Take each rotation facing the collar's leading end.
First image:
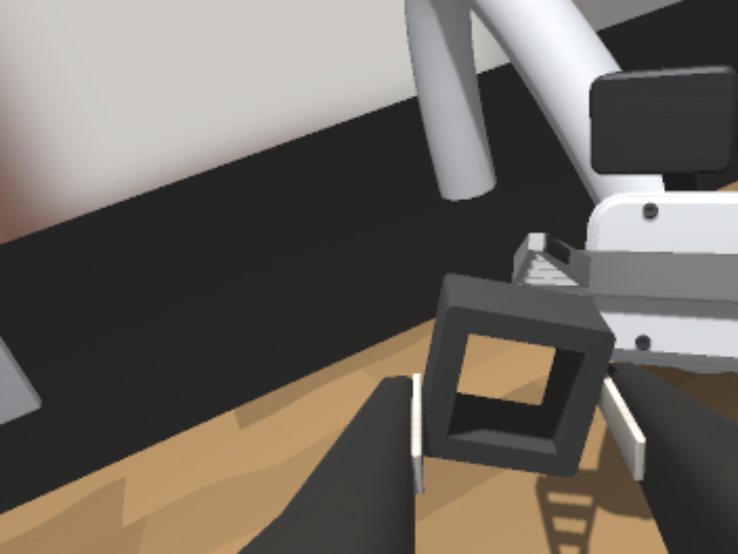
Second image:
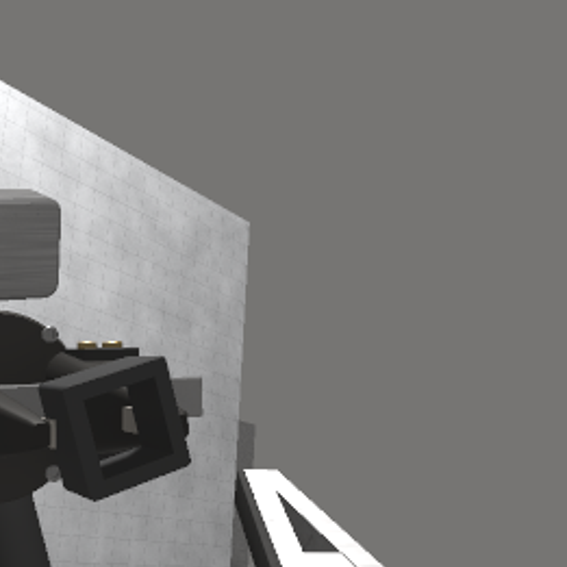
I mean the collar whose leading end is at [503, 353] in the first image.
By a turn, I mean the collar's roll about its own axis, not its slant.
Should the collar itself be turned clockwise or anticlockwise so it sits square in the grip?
clockwise
